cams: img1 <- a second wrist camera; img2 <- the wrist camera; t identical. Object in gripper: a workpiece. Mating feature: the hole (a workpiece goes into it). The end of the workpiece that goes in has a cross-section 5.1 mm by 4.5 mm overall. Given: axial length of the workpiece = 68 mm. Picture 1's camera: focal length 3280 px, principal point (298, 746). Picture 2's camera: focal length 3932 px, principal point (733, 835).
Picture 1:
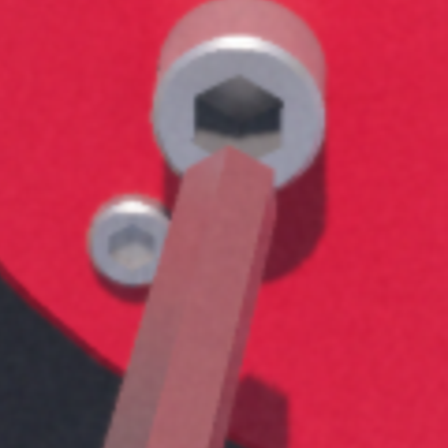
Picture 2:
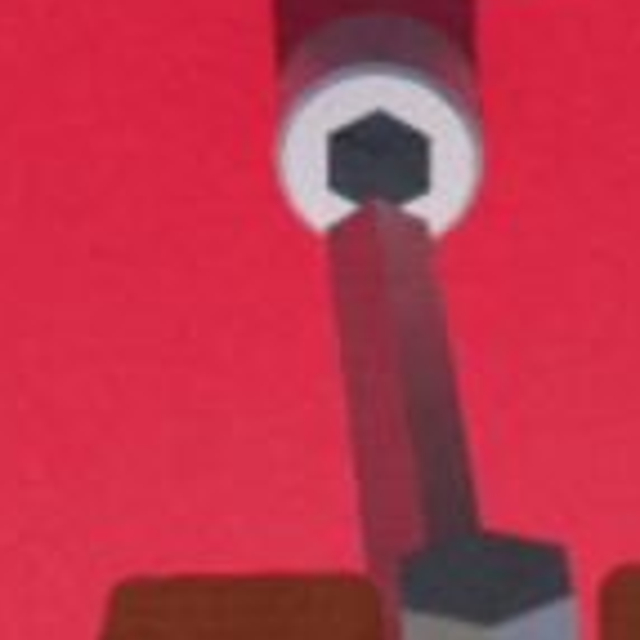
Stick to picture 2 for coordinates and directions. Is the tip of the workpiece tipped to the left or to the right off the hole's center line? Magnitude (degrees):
4° left

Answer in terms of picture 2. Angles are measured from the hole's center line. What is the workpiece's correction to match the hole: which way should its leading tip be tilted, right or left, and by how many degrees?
Right, 4 degrees

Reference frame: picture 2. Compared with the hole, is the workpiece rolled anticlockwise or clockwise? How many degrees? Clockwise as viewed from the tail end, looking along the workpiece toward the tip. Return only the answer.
5° anticlockwise

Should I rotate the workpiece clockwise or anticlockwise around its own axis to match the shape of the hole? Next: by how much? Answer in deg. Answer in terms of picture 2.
5° clockwise

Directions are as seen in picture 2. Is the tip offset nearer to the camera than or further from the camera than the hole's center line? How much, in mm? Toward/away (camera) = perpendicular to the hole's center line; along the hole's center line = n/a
0.0 mm

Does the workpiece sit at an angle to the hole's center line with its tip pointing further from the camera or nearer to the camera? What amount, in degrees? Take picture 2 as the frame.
0°
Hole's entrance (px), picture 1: (237, 122)
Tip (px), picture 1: (231, 190)
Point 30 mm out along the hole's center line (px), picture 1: (213, 386)
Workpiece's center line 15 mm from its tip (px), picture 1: (197, 320)
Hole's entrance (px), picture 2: (378, 163)
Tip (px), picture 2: (378, 248)
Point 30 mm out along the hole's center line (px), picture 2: (376, 494)
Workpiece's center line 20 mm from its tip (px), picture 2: (412, 479)
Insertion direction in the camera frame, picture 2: [-0.07, -0.56, 0.82]
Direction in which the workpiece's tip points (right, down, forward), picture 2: [-0.14, -0.57, 0.81]
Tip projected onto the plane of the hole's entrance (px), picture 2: (378, 163)
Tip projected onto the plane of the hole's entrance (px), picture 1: (238, 122)

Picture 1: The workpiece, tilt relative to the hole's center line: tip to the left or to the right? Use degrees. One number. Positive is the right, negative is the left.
4

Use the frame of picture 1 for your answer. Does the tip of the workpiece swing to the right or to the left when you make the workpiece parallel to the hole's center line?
Left
